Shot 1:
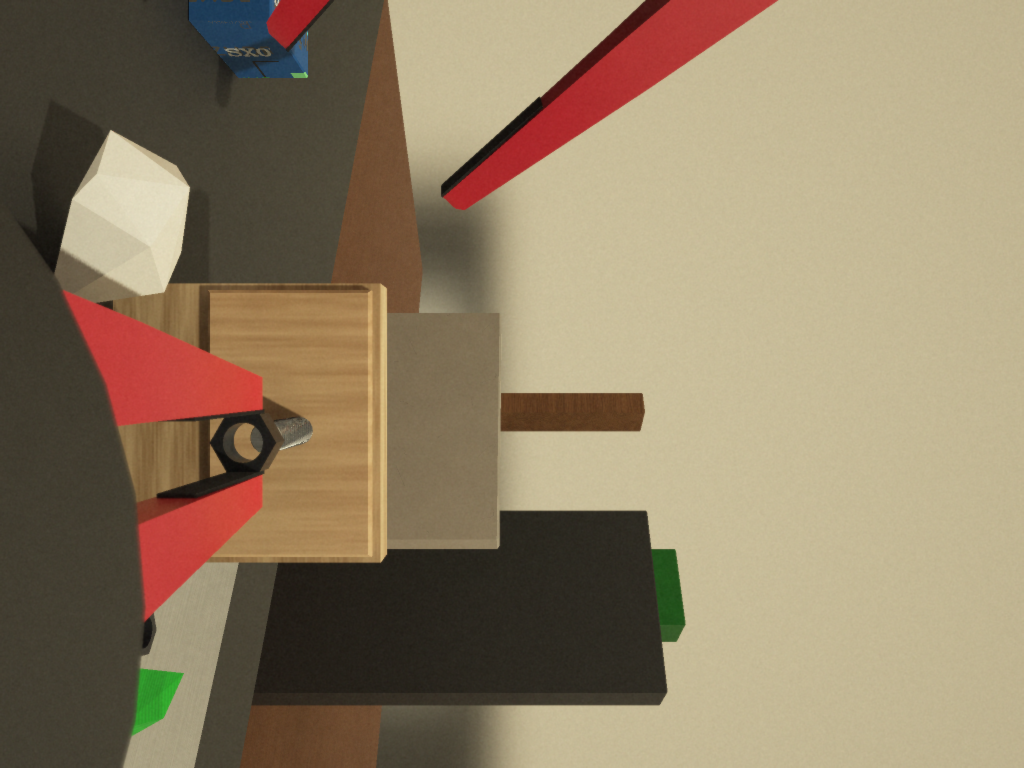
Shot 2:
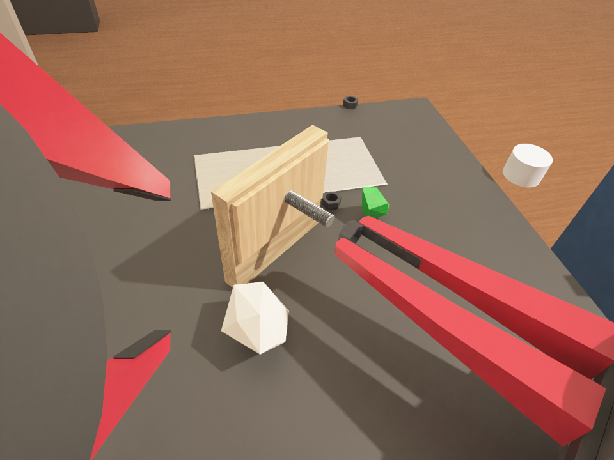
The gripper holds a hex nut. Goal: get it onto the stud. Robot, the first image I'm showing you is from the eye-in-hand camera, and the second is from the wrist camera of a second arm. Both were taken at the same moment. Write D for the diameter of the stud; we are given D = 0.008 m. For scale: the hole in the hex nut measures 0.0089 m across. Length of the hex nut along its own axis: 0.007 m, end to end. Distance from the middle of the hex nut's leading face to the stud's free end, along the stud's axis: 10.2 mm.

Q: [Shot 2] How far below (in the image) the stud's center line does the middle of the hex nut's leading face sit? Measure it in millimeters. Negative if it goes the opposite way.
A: 0

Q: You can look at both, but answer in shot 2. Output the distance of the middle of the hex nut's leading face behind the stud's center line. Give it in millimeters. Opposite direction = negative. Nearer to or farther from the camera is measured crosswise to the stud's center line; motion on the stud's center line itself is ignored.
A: 0
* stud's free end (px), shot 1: (265, 437)
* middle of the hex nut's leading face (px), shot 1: (253, 440)
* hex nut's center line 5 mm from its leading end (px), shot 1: (245, 442)
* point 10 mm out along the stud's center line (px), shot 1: (252, 440)
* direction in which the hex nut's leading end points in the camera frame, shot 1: [0.00, 0.00, 1.00]
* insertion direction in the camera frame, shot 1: [0.00, 0.00, 1.00]
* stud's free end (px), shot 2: (330, 221)
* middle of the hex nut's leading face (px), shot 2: (345, 230)
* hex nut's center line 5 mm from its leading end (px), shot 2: (353, 235)
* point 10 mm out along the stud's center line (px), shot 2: (345, 230)
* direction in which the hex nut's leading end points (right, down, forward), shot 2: [-0.77, -0.50, 0.40]
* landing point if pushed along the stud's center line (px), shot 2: (330, 221)
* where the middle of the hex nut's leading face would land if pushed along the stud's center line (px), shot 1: (266, 437)

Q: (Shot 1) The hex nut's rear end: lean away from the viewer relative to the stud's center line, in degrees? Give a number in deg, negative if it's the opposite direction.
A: 0.0
